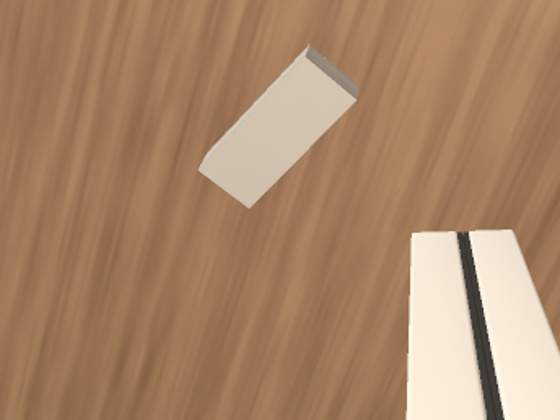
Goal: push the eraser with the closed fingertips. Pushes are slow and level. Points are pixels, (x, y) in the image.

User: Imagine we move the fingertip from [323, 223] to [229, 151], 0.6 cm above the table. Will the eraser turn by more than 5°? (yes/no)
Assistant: yes
